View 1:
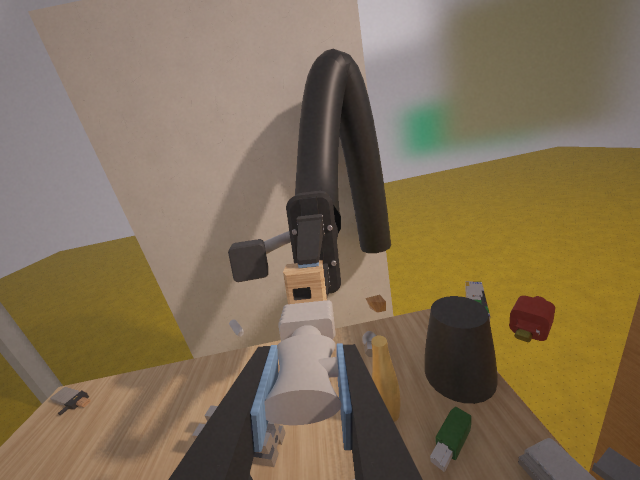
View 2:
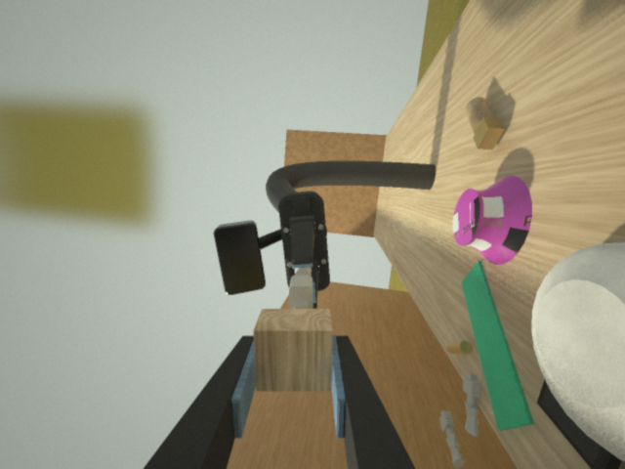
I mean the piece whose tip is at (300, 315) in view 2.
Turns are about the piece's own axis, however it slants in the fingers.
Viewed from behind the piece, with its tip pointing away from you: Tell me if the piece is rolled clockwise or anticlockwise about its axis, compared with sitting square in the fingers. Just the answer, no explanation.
Anticlockwise
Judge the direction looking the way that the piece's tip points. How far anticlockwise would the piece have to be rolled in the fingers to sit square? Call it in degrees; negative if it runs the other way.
-5
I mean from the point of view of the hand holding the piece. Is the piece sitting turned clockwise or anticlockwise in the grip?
Anticlockwise
